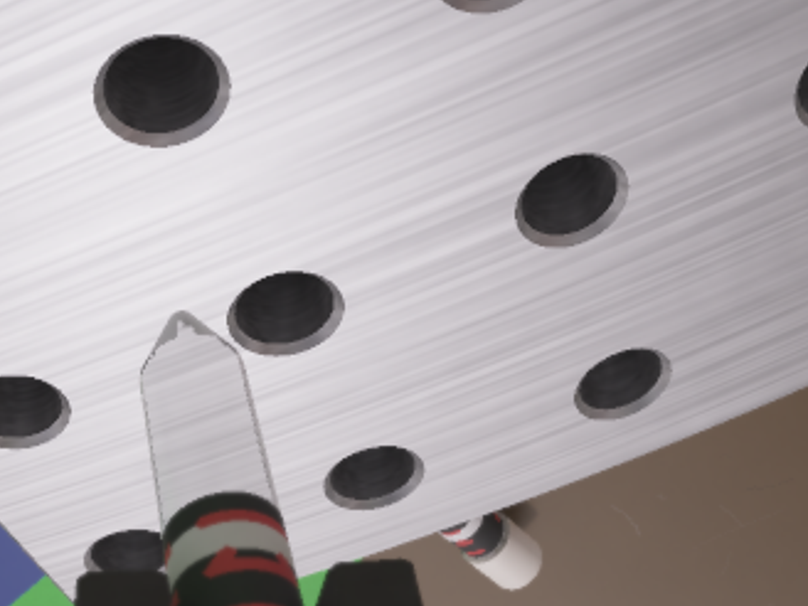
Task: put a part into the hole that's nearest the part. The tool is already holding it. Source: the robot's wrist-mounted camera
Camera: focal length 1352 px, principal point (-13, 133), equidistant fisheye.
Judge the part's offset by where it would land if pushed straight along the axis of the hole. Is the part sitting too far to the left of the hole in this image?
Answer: Yes

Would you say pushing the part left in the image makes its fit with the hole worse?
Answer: Yes

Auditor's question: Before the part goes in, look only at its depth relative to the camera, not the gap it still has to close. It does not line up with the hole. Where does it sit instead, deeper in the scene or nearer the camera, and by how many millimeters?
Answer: Deeper in the scene, 4.7 mm

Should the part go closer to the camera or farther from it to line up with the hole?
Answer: Closer

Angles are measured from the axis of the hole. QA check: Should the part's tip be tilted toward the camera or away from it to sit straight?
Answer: The tip should be tilted 8° toward the camera.

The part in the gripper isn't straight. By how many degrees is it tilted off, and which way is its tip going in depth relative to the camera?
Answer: 8°, tip away from the camera

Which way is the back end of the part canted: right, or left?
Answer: It's canted right.
